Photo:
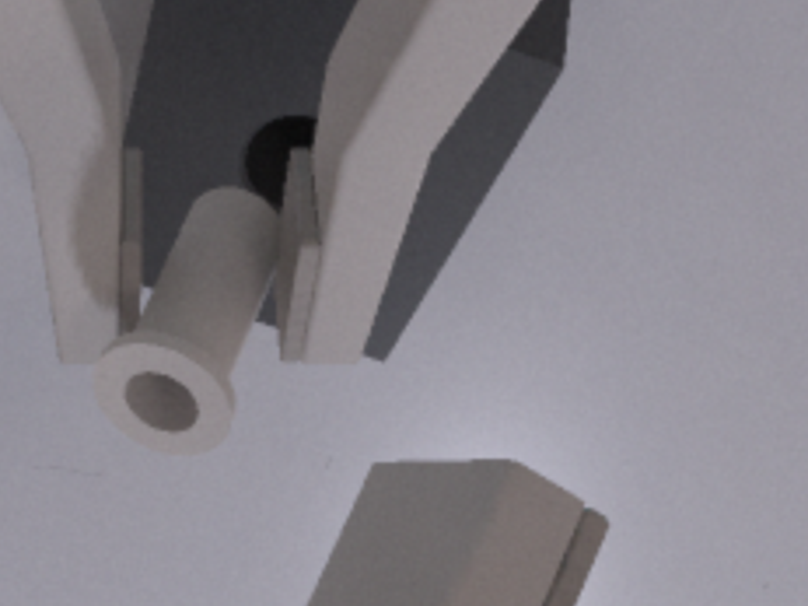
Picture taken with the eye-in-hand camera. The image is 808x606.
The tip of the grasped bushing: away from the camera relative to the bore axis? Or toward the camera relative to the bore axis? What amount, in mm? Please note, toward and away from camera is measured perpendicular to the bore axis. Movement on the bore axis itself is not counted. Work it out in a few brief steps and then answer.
Tip at (236, 234), bore at (296, 167)
Gap along the axis ≈ 16.4 mm
Pushed straight in, it lands at (256, 140)
Its miss has a component of 18.9 px toward the camera
Scale that way ≈ 6.75 px/mm
Offset = 18.9 / 6.75 = 2.8 mm
So: Toward, 2.8 mm

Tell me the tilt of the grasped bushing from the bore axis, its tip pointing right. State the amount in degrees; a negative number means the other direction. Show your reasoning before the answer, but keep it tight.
Tip at (236, 234)
20 mm back along its center line: (184, 349)
If it were straight, that would be at (209, 358)
The difference has a component of 25.3 px left
At about 8.19 px/mm, that's 25.3 / 8.19 = 3.1 mm
Its rear end leans asin(3.1 / 20) = 9° that way, so its tip points right
So: +9
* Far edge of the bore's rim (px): (285, 211)
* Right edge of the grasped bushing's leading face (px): (284, 250)
